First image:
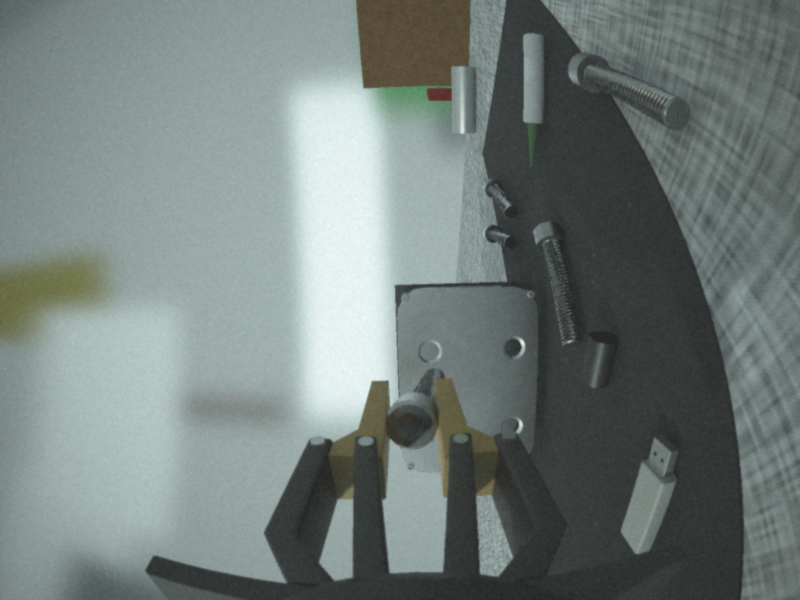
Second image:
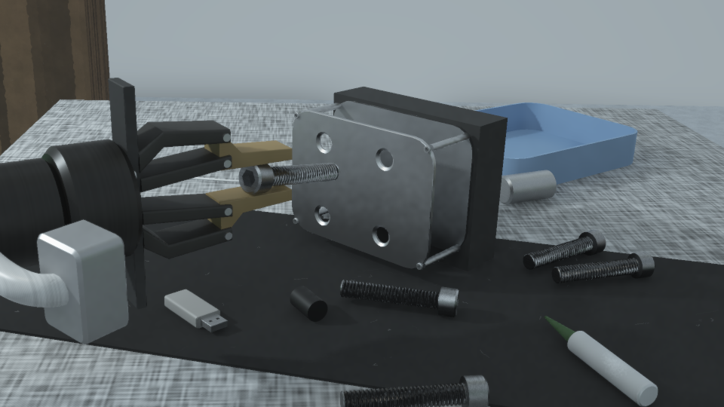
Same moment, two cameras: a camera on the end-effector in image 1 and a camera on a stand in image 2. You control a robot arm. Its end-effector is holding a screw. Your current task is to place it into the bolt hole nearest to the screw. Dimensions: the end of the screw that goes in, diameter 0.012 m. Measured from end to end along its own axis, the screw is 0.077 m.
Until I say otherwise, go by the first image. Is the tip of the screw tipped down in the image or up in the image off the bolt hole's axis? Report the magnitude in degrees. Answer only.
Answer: down, 1°
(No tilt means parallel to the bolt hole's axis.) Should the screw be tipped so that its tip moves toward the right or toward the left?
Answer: Its tip should move toward the left.
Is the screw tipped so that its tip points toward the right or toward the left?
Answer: Its tip points toward the right.
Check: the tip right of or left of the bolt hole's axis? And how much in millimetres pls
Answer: right, 0.1 mm
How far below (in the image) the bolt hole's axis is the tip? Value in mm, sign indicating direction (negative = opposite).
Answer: 5.8
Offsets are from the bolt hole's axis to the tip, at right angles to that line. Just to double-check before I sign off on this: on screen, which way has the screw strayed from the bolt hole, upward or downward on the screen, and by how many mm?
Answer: Downward, 5.8 mm
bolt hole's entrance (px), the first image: (429, 351)
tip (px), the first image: (434, 377)
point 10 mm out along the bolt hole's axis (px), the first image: (430, 354)
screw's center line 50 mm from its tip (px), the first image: (421, 404)
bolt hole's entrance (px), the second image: (384, 159)
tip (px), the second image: (333, 171)
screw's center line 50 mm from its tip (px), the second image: (280, 175)
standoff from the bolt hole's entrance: 46.1 mm
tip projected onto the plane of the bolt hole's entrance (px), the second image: (377, 157)
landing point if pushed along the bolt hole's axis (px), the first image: (430, 360)
